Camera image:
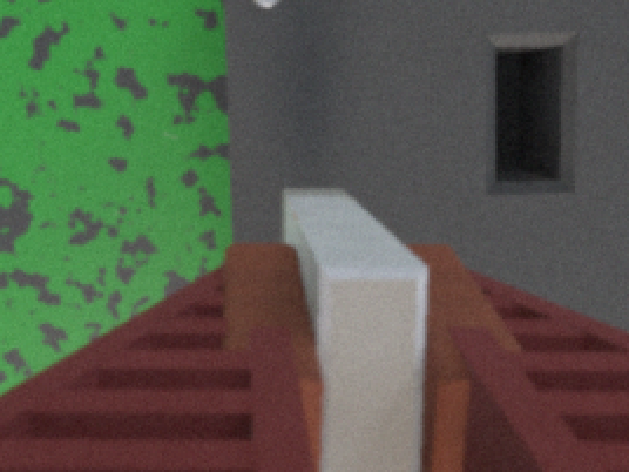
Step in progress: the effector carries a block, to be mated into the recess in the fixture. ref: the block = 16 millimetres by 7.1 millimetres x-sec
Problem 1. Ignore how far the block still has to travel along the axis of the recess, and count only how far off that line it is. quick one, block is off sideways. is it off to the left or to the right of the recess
to the left
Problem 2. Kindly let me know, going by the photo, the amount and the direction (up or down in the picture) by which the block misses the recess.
Down, 17 mm
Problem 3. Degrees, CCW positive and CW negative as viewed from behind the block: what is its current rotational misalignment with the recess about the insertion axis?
-2°
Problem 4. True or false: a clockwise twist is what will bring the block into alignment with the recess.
False
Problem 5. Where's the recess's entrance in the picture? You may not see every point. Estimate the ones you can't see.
(531, 114)
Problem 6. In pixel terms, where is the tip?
(311, 253)
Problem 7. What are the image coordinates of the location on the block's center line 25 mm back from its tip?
(329, 293)
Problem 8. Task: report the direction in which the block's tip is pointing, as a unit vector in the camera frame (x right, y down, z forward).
[0.01, -0.15, 0.99]
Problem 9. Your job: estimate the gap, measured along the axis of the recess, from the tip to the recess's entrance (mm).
8
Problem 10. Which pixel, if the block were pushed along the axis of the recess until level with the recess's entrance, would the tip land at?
(306, 244)
